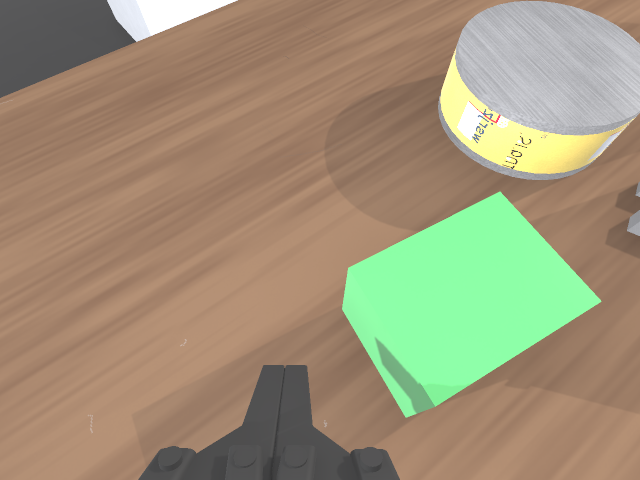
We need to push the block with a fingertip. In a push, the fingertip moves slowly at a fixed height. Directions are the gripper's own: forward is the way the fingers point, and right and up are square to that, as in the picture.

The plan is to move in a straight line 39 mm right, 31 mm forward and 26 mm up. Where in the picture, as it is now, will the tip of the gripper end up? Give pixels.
(408, 254)

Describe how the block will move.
It slides, and turns clockwise by about 25° (seen from above).
